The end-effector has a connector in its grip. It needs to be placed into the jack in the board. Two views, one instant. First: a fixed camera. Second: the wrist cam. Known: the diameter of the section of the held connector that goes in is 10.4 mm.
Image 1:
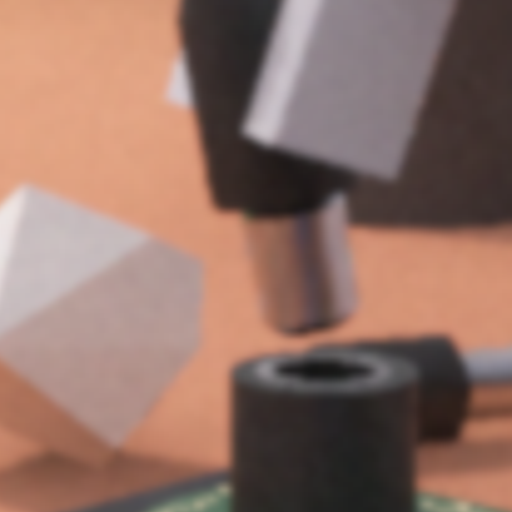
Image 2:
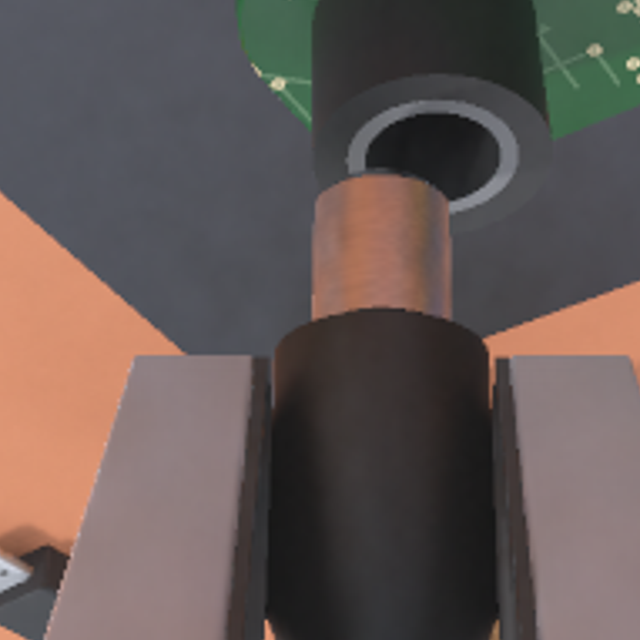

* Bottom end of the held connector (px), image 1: [313, 326]
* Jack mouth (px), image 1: [324, 370]
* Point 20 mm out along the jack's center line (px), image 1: [326, 172]
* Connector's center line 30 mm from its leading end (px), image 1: [258, 34]
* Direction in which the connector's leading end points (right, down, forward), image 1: [0.18, 0.93, 0.32]
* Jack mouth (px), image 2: [432, 158]
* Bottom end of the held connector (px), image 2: [381, 192]
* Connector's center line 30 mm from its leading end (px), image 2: [381, 573]
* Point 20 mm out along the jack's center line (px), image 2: [447, 367]
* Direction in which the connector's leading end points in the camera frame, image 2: [0.00, -0.83, 0.55]
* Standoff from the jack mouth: 3.6 mm
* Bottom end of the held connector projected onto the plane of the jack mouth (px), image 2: [380, 158]
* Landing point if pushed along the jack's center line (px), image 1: [313, 361]
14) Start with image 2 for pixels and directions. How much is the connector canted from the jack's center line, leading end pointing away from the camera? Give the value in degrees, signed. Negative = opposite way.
-10.8
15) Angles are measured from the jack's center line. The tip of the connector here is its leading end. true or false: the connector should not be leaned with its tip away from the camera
false
